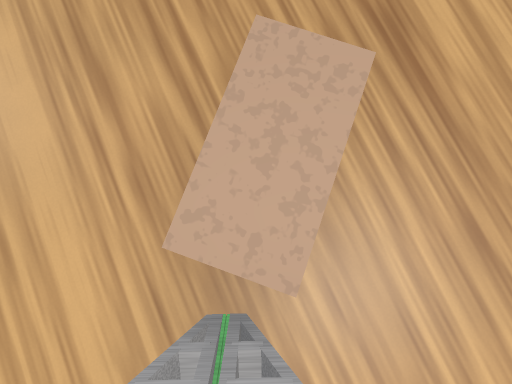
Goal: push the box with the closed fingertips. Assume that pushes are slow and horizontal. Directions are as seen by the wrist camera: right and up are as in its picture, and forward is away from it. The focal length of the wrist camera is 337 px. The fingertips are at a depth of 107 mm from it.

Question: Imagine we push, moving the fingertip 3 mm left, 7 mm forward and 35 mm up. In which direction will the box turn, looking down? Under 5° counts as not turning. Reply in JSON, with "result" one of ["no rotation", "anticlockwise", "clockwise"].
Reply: {"result": "clockwise"}
